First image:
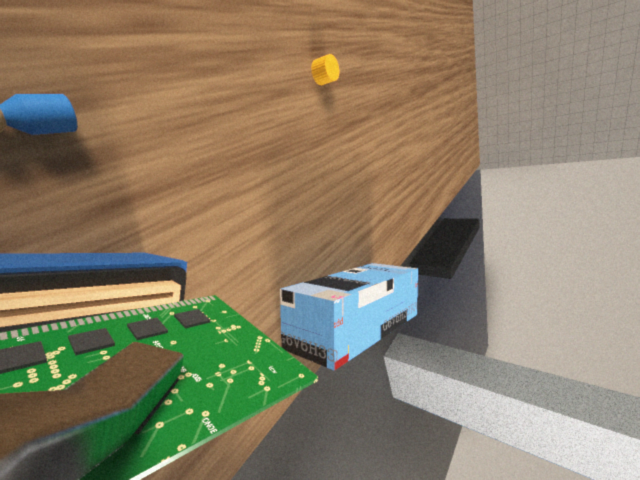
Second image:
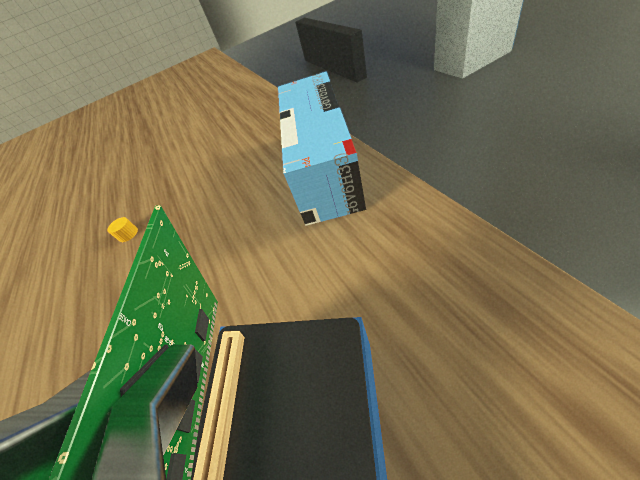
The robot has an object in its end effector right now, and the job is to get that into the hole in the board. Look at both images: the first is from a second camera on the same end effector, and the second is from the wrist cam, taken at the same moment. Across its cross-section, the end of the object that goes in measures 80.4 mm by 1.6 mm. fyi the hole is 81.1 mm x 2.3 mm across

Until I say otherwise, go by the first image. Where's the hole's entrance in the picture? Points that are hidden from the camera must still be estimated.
(44, 309)

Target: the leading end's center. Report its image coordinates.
(96, 317)

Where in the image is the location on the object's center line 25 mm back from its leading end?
(121, 361)

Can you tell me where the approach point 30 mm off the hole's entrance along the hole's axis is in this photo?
(67, 346)

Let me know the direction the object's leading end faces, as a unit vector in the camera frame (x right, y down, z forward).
[-0.72, -0.30, 0.62]

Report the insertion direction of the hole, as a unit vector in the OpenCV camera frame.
[-0.76, -0.19, 0.62]

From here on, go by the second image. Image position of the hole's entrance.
(210, 446)

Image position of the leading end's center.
(199, 407)

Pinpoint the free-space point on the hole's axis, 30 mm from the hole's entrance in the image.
(167, 436)

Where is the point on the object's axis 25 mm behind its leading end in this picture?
(171, 391)

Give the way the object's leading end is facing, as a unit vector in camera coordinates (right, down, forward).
[0.00, 0.63, 0.78]

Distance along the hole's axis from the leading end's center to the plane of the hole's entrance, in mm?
14 mm

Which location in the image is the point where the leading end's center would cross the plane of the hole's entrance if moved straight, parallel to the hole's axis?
(215, 414)

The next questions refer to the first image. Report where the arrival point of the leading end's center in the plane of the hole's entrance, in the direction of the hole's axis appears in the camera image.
(83, 304)

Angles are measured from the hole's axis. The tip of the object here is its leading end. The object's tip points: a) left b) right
b

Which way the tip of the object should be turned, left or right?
It should be turned to the left.

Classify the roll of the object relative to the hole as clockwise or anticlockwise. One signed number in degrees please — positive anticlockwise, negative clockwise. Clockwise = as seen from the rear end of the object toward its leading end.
3

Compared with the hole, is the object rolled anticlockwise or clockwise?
Anticlockwise

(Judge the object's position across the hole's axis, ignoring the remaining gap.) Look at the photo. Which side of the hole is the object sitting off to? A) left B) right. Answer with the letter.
B

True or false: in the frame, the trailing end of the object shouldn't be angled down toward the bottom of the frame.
True

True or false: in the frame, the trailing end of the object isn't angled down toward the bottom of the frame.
False

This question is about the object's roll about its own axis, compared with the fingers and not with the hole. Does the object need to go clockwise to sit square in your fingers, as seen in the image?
Yes

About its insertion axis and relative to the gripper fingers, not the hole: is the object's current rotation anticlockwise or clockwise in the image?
anticlockwise
